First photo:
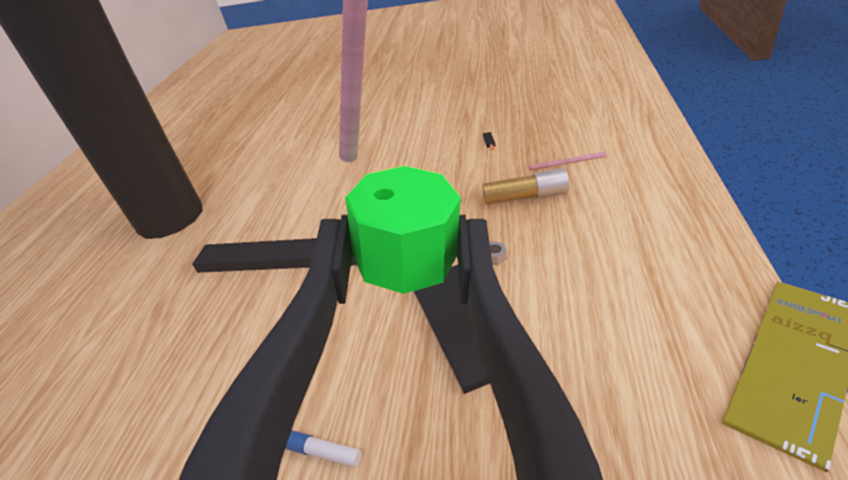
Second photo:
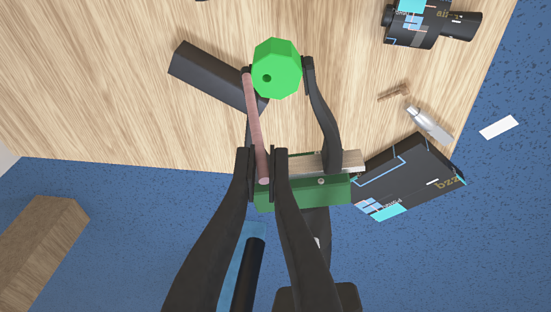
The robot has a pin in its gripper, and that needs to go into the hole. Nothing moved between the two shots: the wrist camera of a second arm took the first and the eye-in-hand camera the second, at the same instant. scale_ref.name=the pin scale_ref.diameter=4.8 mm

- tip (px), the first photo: [348, 156]
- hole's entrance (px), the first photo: [383, 193]
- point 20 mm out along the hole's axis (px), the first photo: [379, 122]
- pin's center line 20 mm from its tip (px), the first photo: [351, 88]
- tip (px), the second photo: [246, 76]
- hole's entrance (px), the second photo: [266, 78]
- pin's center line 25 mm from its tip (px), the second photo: [252, 108]
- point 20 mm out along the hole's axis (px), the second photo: [265, 99]
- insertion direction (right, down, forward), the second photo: [0.01, -0.69, 0.72]
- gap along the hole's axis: 6.8 mm
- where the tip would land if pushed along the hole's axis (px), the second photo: [247, 69]
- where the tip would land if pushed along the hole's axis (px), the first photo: [350, 178]
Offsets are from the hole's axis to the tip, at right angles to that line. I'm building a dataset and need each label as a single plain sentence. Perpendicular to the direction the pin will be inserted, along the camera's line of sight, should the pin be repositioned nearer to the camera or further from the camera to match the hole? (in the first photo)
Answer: It should be repositioned nearer to the camera.
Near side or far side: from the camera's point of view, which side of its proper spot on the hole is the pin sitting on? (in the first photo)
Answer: Far side
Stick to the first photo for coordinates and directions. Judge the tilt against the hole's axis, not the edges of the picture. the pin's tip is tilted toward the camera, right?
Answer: no
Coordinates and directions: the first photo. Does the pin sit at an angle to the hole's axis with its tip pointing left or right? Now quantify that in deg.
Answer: 7° left
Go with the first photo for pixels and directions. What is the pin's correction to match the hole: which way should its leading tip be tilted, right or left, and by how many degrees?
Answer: Right, 7 degrees
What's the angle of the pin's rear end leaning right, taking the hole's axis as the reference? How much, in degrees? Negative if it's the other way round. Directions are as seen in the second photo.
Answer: 11
